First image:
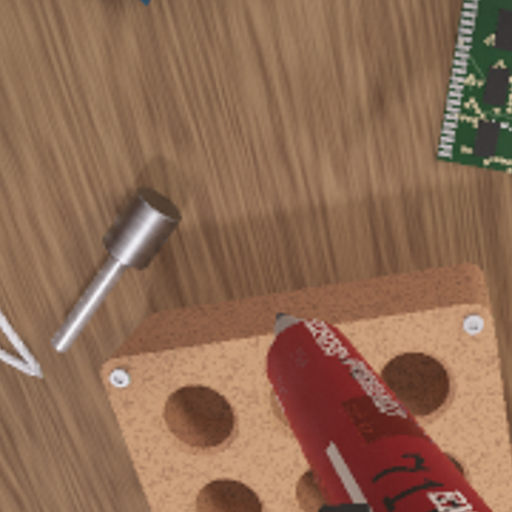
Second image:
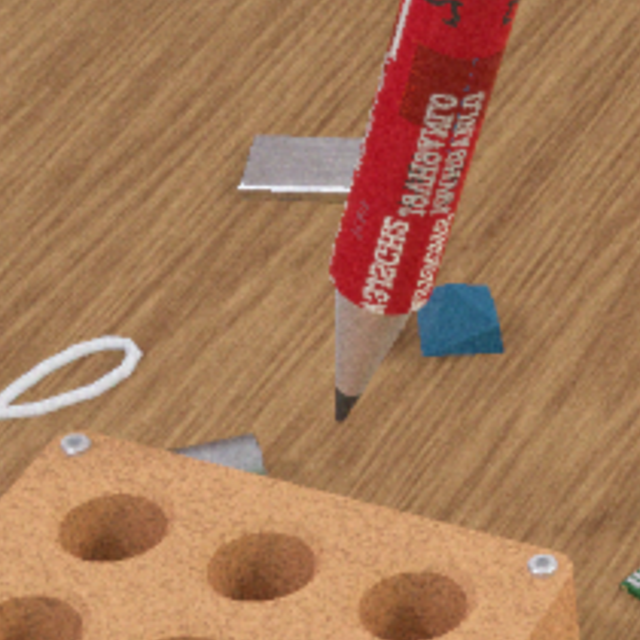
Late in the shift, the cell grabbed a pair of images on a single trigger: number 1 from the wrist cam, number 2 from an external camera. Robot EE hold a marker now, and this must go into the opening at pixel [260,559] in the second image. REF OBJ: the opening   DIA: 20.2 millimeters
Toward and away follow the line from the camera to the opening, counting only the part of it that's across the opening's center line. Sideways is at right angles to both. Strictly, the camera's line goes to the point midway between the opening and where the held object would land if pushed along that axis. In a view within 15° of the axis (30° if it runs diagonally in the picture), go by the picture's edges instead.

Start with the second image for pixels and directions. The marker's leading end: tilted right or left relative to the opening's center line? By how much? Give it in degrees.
left, 16°
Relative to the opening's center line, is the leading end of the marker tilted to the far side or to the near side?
far side
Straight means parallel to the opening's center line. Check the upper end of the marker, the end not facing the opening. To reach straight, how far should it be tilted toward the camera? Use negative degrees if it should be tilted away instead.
-11°
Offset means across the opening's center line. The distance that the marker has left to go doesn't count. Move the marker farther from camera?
No
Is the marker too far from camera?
Yes
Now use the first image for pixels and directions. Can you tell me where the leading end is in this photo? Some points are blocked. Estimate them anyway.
x=279, y=316
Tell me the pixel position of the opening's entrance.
x=304, y=404
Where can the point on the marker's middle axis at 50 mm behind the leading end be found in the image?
x=321, y=381
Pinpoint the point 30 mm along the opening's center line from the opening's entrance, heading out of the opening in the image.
x=287, y=456
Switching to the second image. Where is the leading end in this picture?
x=340, y=418
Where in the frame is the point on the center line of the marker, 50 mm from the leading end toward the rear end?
x=393, y=231
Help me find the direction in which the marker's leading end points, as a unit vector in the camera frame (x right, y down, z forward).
[-0.34, 0.58, 0.74]
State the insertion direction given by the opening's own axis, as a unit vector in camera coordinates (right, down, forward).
[-0.03, 0.70, 0.71]
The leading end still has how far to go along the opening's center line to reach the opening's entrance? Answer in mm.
11.5 mm
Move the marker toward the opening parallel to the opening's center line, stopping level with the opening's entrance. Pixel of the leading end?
x=347, y=466
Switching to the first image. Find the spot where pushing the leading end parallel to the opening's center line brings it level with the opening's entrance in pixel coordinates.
x=287, y=301
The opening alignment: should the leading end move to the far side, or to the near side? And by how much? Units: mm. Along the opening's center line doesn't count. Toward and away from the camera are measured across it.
far side, 26.8 mm
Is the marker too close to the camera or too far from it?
Too close
